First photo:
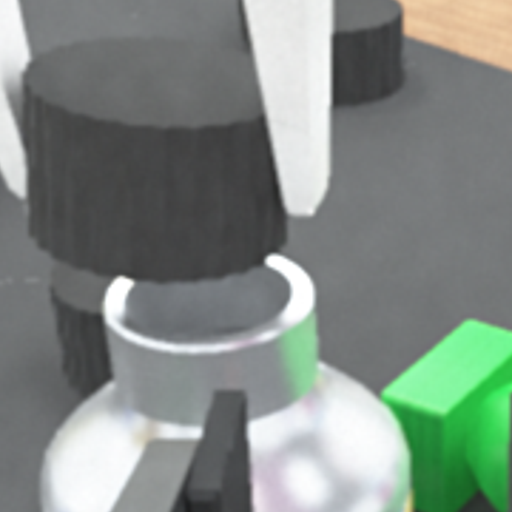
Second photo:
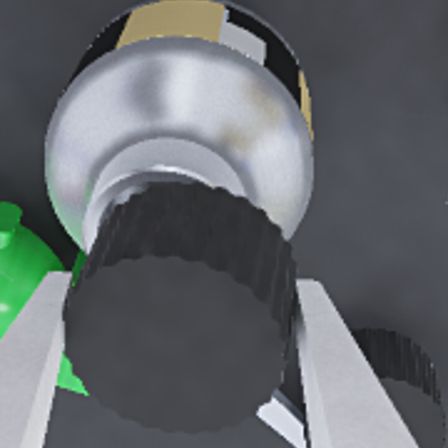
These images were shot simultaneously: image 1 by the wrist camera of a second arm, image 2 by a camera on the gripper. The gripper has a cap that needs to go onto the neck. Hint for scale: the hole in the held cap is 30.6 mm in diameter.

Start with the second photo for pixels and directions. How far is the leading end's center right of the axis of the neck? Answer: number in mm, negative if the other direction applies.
6.1
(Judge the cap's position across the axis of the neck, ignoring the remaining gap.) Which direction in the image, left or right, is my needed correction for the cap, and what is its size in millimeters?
Left, 6.1 mm
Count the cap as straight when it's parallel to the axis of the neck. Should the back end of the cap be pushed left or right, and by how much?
Right, 4°
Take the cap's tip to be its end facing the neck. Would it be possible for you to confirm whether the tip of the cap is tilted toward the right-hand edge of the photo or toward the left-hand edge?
It is tilted toward the right-hand edge.
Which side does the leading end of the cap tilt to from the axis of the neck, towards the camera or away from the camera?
Towards
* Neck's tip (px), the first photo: (208, 294)
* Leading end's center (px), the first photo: (159, 228)
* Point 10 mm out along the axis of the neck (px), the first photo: (202, 228)
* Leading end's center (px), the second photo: (194, 270)
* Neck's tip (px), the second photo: (163, 241)
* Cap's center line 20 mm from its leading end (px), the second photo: (172, 347)
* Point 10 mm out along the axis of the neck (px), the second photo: (157, 270)
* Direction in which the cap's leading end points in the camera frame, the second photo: [0.15, -0.52, 0.84]
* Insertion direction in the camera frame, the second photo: [0.05, -0.46, 0.89]
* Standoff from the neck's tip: 9.3 mm
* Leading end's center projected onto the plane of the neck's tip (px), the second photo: (198, 243)
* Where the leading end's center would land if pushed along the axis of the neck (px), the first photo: (166, 289)
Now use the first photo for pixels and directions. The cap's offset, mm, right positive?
-5.7 mm
